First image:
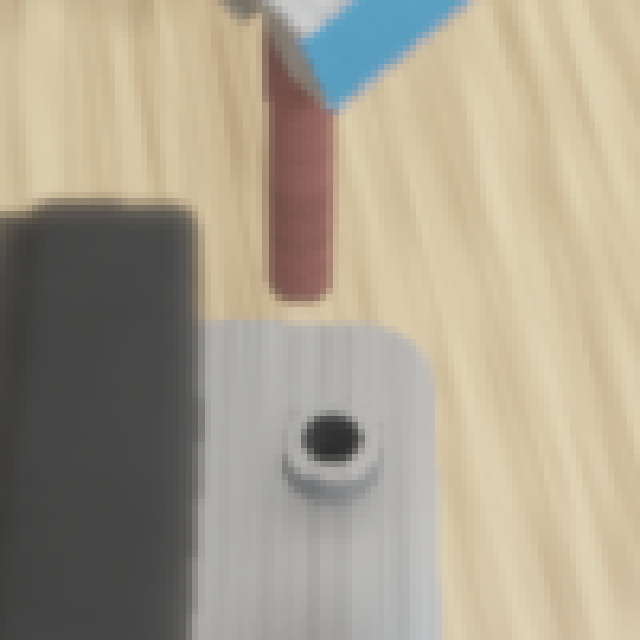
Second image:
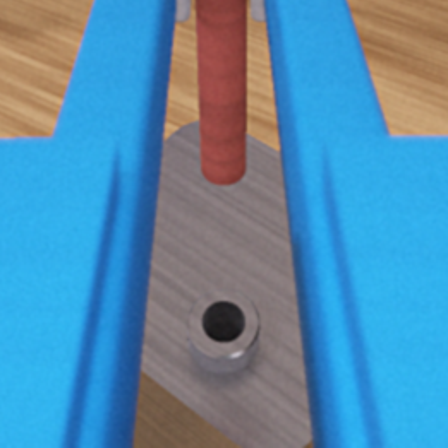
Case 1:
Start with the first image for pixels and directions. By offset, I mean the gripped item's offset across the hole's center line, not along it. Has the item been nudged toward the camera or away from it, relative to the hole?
Toward it
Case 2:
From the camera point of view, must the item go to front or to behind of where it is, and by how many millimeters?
To behind, 2 mm
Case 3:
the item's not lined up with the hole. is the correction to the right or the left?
to the right
